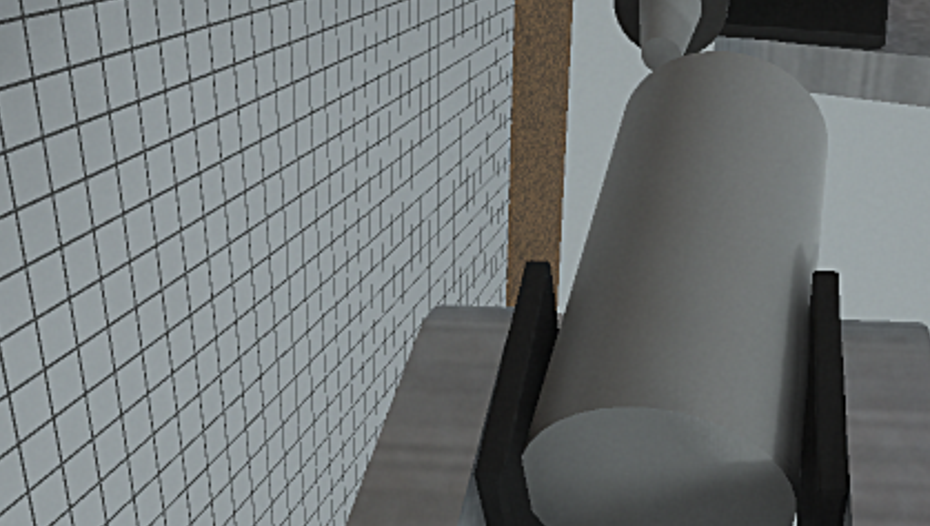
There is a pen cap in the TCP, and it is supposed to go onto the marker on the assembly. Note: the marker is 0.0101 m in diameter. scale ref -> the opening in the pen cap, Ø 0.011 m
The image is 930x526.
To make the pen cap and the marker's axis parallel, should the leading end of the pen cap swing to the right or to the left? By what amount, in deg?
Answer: left, 3.0°
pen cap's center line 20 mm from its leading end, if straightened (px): (703, 349)
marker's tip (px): (661, 55)
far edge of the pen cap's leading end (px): (710, 219)
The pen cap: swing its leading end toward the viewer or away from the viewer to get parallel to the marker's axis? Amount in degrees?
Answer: away, 1.4°
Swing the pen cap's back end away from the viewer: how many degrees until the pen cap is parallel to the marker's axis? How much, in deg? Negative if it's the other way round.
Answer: -1.4
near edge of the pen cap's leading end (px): (739, 50)
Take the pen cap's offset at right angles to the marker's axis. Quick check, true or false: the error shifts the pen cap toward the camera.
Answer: True
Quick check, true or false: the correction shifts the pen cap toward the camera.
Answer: False
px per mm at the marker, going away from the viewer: 11.8
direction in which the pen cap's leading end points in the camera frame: [0.14, -0.75, 0.65]
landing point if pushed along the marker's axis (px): (733, 53)
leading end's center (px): (724, 140)
